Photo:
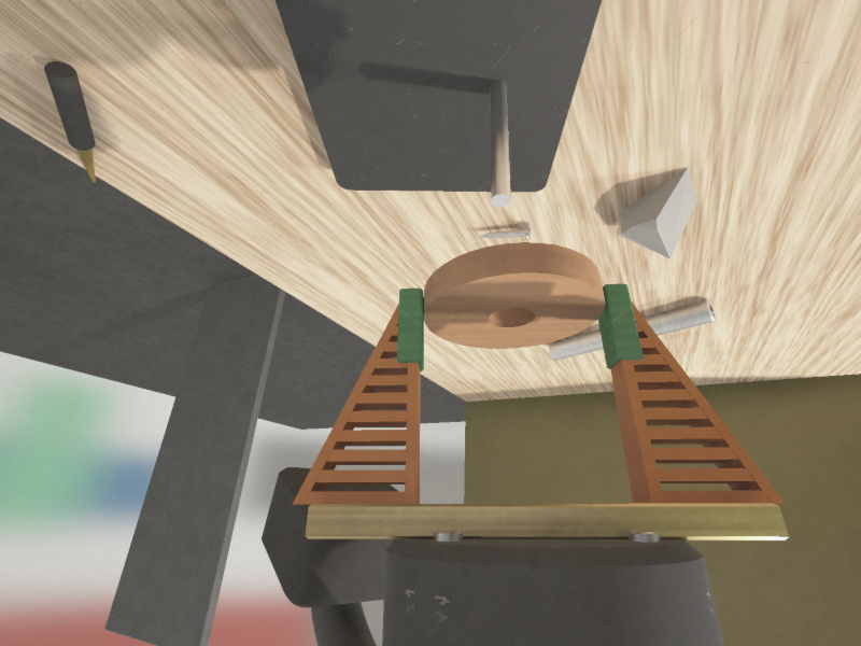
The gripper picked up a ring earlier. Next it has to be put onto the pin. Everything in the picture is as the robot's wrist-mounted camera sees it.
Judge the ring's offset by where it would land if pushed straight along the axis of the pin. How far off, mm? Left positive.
-1.6 mm
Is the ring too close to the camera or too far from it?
Too close
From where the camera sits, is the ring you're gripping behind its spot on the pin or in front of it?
In front
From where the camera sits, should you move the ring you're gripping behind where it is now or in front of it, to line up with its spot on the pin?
Behind
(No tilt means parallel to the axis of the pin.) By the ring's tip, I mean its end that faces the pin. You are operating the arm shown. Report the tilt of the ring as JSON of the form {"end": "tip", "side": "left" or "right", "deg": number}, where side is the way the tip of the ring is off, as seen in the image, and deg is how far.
{"end": "tip", "side": "left", "deg": 3}
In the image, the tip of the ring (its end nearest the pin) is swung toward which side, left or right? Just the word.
left
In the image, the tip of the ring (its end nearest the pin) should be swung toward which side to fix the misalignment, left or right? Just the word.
right
